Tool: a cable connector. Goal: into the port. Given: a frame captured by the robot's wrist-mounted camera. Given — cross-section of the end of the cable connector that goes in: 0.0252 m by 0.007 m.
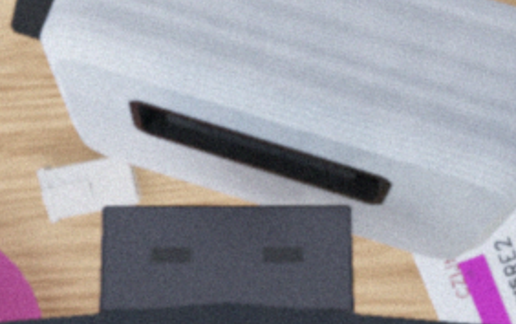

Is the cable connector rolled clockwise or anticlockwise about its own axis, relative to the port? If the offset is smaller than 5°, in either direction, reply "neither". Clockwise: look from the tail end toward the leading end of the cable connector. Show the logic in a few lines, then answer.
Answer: Across its leading end, its midline runs from (105, 213) to (348, 213)
Matched to the port, that would run from (105, 213) to (348, 213)
So it's rolled about 0°
So: neither
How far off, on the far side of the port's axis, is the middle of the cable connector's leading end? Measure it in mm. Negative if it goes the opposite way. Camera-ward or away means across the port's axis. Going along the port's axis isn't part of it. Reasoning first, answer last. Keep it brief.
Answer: Leading end at (226, 213), port at (258, 153)
Gap along the axis ≈ 6.3 mm
Pushed straight in, it lands at (245, 159)
Its miss has a component of 8.9 px further from the camera
Scale that way ≈ 3.15 px/mm
Offset = 8.9 / 3.15 = 2.8 mm
So: 2.8
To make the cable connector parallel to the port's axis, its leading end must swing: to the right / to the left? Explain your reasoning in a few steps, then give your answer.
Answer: Leading end at (226, 213)
10 mm back along its center line: (226, 308)
If it were straight, that would be at (195, 303)
The difference has a component of 31.0 px to the right
At about 9.86 px/mm, that's 31.0 / 9.86 = 3.1 mm
Its tail end leans asin(3.1 / 10) = 18° that way, so its leading end points to the left
So: right
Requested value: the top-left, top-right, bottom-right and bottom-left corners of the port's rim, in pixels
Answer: (136, 102), (383, 180), (373, 202), (142, 130)
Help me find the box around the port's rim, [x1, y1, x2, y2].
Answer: [136, 102, 383, 202]
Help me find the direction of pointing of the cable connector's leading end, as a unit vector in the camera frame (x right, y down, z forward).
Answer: [0.00, -0.97, 0.23]
